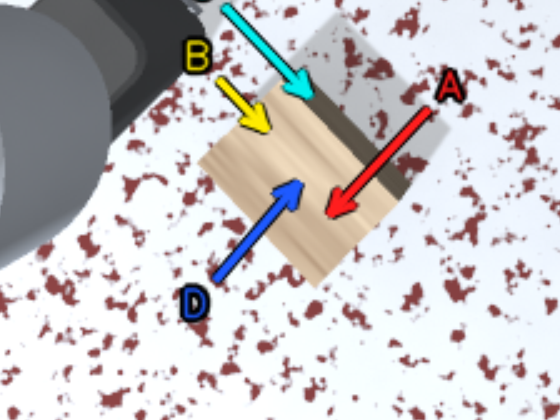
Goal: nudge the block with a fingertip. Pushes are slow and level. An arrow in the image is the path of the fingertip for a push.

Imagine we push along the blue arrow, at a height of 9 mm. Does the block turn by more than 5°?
No.
